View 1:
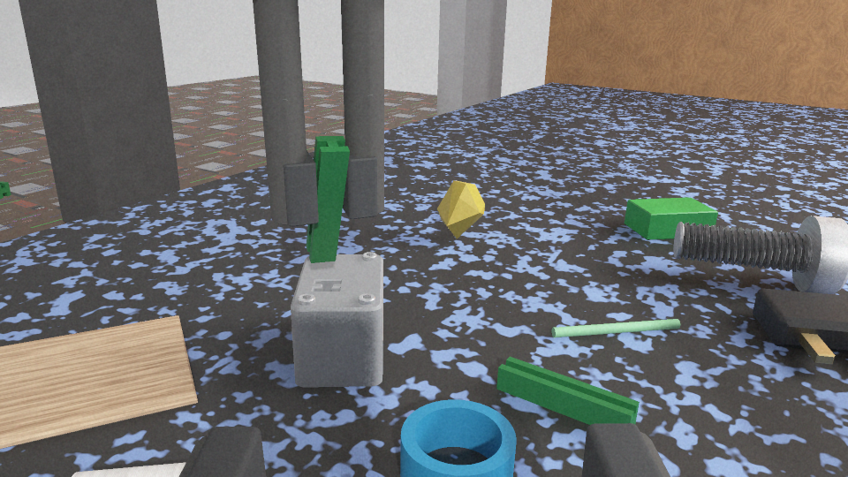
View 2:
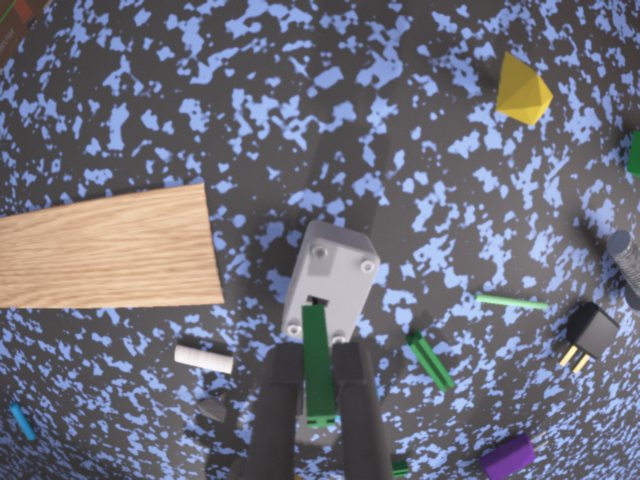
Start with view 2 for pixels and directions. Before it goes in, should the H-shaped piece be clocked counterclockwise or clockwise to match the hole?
clockwise
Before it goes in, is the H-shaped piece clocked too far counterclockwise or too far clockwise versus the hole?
counterclockwise
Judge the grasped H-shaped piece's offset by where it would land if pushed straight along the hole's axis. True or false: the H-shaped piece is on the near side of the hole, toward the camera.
True
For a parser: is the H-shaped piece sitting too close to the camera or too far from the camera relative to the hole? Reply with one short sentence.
It is too close to the camera.
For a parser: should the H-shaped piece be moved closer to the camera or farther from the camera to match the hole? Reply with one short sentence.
It should be moved farther from the camera.
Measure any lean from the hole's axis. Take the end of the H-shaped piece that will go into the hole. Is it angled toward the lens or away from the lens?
Toward the lens
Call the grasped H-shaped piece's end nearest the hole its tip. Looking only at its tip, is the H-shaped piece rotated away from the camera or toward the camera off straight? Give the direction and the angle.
Toward the camera, 21°
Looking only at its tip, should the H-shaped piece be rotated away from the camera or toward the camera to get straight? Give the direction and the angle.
Away from the camera, 21°
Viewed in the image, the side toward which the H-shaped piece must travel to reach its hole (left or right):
Right
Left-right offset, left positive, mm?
1.1 mm
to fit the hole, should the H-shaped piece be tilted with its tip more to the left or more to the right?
right
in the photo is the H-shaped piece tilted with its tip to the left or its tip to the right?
left
